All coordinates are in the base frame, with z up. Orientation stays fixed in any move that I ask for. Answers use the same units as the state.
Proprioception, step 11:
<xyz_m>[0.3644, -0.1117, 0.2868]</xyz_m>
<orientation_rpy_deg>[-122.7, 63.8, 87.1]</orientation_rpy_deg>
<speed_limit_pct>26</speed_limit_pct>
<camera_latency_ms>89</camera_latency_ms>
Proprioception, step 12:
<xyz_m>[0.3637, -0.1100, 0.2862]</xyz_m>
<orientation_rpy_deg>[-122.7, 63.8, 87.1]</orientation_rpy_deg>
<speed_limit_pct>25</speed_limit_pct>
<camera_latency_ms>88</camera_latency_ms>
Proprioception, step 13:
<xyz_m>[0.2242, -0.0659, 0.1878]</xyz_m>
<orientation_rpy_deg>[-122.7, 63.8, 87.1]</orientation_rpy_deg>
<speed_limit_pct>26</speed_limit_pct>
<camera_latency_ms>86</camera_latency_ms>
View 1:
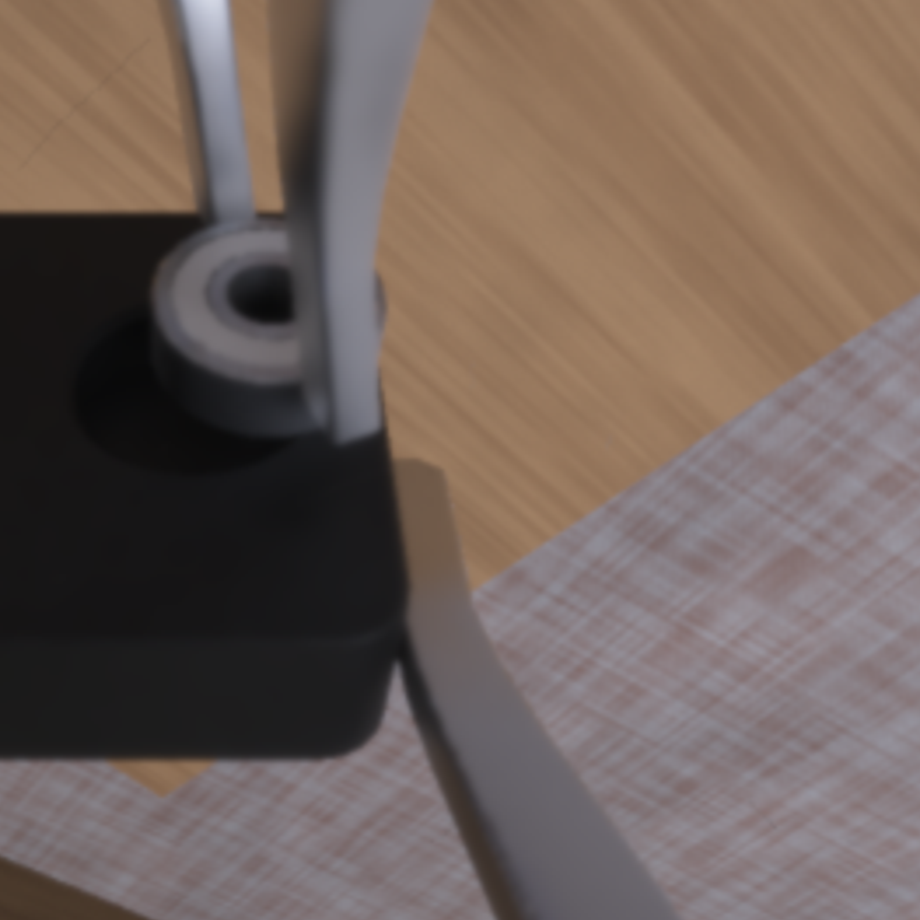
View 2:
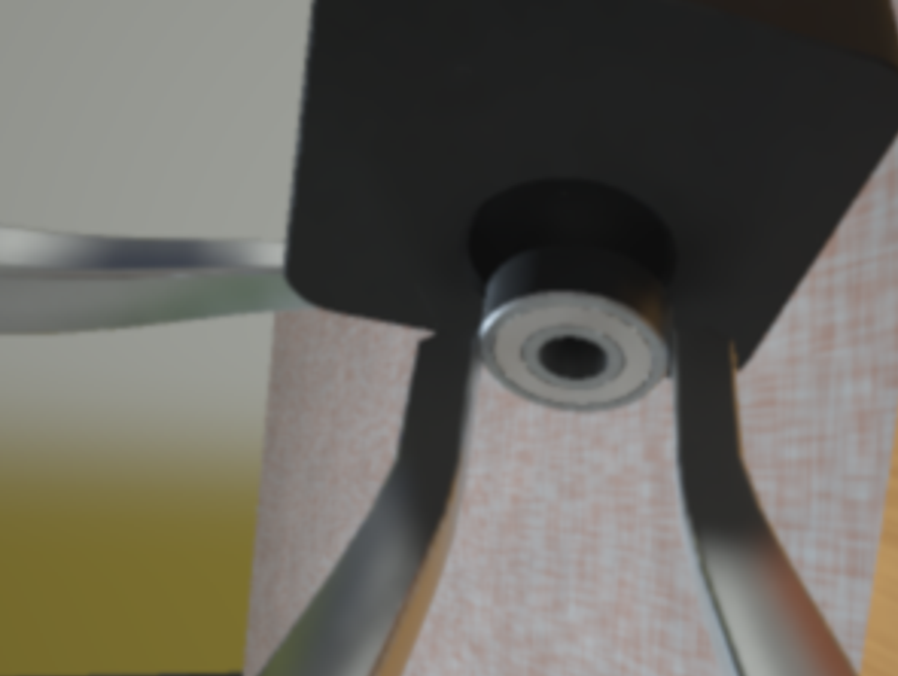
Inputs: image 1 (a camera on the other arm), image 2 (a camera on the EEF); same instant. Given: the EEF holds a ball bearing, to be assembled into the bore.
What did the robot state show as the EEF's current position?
[0.2242, -0.0659, 0.1878]
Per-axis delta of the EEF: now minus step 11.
[-0.1402, 0.0458, -0.0990]
